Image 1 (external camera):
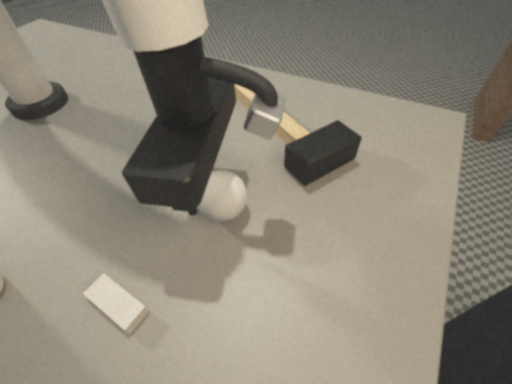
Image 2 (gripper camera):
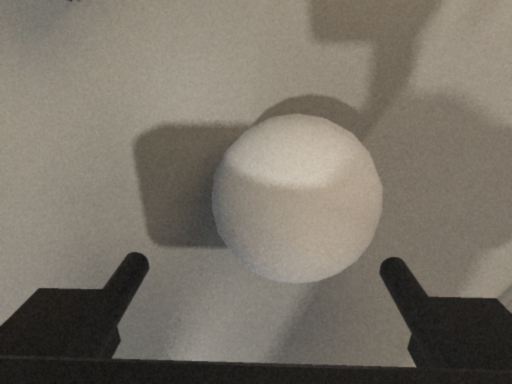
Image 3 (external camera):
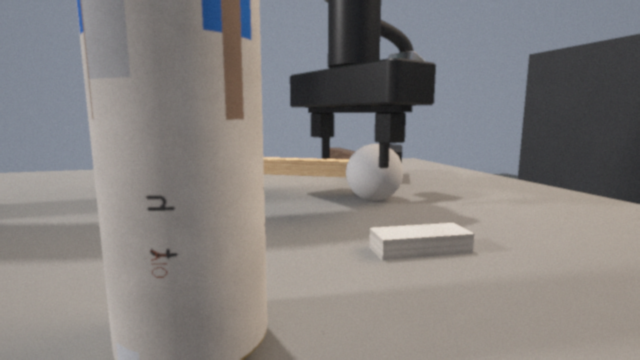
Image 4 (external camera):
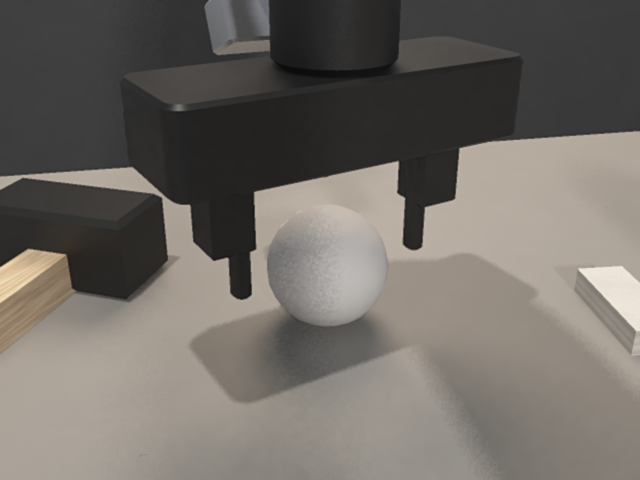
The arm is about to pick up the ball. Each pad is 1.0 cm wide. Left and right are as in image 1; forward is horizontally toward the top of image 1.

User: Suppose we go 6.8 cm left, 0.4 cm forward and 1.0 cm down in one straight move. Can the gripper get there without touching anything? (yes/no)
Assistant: yes
